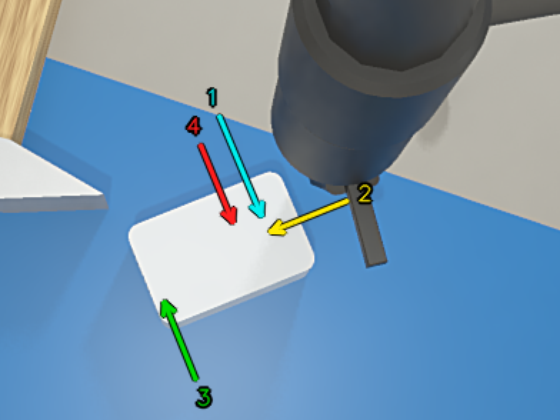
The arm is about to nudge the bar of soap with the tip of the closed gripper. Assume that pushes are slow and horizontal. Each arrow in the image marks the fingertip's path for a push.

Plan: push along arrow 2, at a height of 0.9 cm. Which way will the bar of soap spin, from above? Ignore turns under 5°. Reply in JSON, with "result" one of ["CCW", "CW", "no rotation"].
{"result": "no rotation"}
